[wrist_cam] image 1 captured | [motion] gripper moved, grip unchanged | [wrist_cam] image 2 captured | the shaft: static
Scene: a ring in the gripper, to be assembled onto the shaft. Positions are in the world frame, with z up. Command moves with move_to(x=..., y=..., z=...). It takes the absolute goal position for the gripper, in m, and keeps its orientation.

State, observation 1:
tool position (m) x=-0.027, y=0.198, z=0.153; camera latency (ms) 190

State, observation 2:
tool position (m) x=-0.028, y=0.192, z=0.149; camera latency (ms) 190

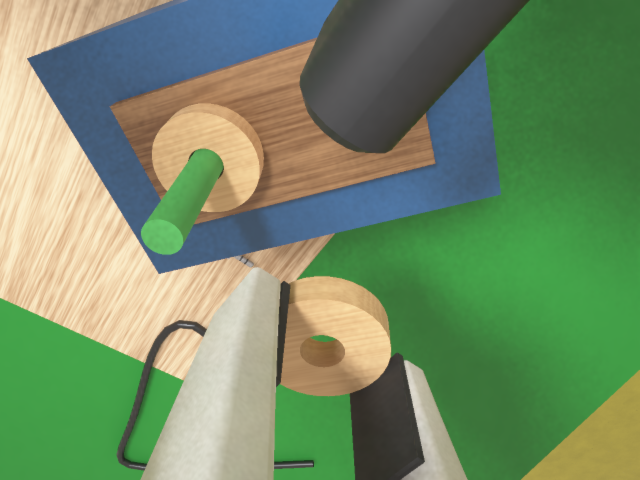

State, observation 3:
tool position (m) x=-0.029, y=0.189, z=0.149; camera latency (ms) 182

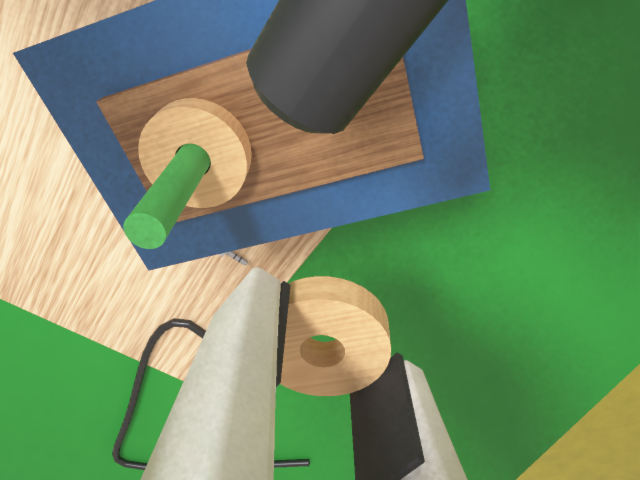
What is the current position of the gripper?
x=-0.029, y=0.189, z=0.149
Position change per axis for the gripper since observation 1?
x=-0.002, y=-0.009, z=-0.004
